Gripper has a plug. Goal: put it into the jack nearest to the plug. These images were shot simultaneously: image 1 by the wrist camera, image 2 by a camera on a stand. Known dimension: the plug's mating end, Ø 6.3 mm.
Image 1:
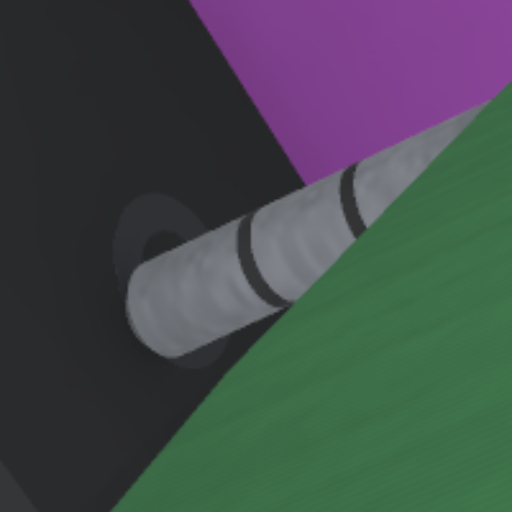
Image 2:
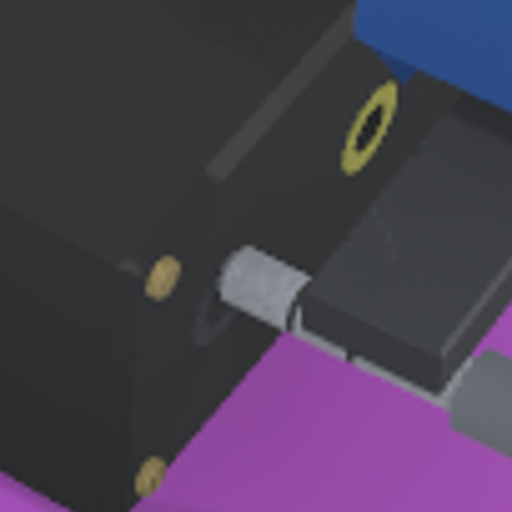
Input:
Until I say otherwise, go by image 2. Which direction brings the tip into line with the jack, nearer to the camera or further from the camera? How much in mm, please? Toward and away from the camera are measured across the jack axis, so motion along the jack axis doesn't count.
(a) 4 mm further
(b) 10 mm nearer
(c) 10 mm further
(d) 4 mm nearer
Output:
a

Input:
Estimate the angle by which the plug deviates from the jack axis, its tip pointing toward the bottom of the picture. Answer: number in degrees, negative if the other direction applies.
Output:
2
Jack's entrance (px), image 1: [175, 279]
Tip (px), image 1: [150, 314]
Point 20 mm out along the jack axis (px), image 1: [439, 162]
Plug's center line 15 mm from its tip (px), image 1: [350, 221]
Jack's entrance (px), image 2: [223, 296]
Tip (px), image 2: [228, 269]
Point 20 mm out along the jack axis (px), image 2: [380, 381]
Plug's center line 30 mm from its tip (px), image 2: [470, 388]
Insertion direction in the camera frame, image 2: [-0.83, -0.47, 0.31]
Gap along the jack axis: 0 mm
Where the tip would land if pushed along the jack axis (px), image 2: [227, 268]
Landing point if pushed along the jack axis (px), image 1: [146, 316]
